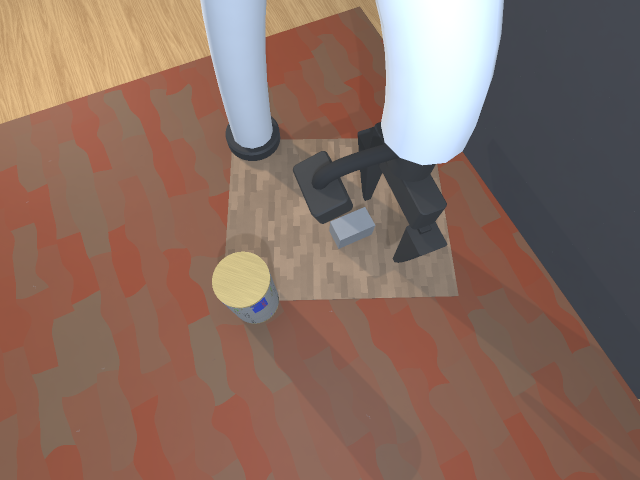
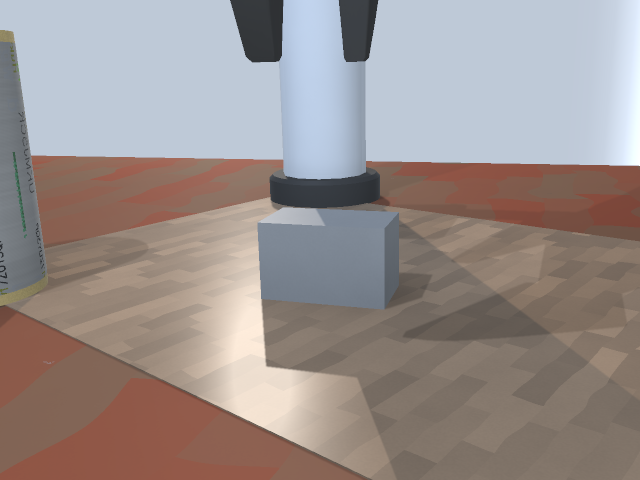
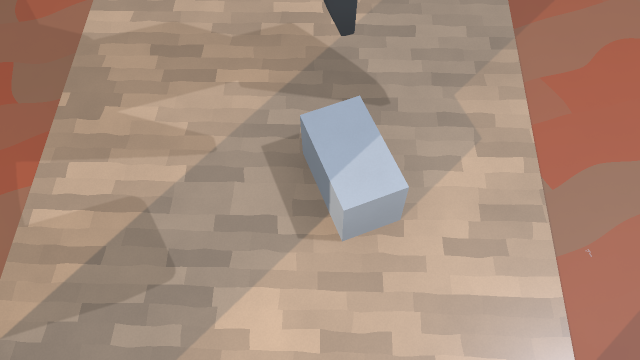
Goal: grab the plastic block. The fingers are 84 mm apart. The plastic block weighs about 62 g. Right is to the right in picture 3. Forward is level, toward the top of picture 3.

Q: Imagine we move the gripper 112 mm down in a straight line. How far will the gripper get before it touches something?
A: About 69 mm
